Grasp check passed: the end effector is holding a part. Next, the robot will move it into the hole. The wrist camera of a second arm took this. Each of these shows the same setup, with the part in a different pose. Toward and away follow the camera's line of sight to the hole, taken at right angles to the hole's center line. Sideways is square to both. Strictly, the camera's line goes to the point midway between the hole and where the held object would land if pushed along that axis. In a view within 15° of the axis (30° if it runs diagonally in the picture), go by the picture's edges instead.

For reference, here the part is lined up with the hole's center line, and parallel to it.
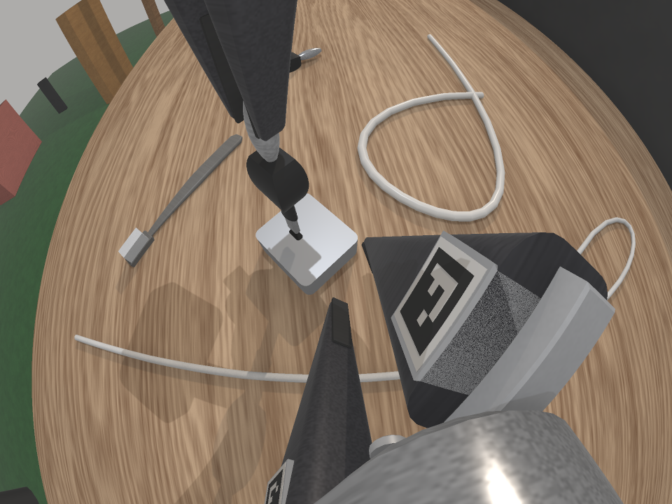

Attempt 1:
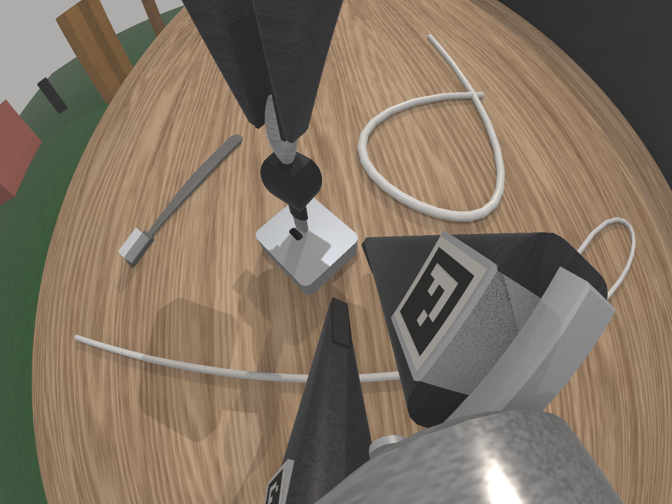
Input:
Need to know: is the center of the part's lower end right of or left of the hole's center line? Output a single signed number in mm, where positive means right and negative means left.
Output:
4.1

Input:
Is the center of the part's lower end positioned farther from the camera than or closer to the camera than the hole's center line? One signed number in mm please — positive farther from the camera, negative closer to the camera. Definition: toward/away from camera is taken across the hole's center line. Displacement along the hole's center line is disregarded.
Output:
1.6
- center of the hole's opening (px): [295, 234]
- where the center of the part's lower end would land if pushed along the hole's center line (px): [302, 229]

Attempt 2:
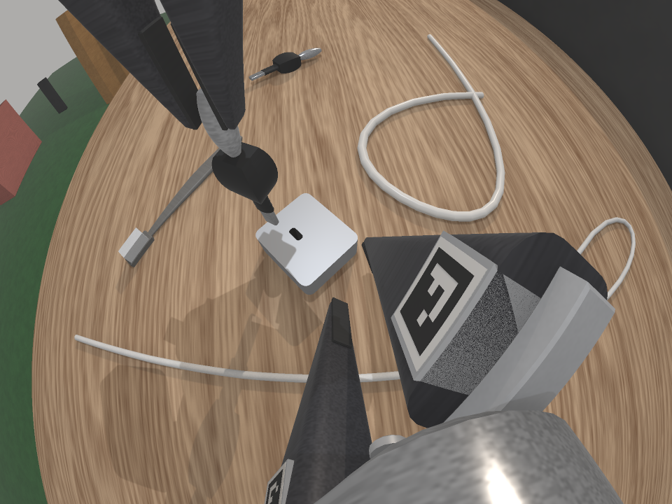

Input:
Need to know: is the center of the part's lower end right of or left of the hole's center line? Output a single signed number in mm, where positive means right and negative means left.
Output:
-9.1

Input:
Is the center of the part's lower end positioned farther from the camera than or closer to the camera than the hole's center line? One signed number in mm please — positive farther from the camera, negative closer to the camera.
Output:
6.7
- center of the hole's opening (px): [295, 234]
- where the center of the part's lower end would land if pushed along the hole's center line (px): [276, 230]

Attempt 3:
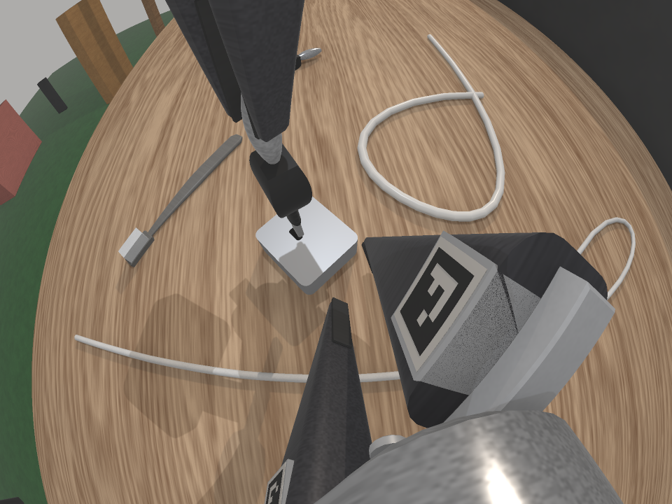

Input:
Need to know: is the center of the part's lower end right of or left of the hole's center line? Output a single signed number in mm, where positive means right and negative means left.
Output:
1.7

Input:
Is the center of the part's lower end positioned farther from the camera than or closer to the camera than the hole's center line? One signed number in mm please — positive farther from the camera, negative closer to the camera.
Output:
-6.0
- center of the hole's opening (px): [295, 234]
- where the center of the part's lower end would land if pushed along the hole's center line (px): [302, 242]

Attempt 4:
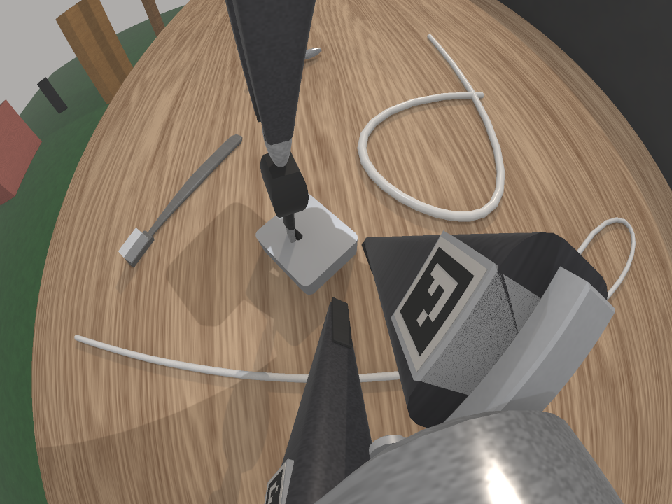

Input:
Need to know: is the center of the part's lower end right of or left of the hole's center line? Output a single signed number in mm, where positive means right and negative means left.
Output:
-2.8

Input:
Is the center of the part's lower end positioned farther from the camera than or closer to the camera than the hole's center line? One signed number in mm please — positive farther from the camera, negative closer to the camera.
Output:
-1.2
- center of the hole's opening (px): [295, 234]
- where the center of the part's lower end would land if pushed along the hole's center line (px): [291, 237]
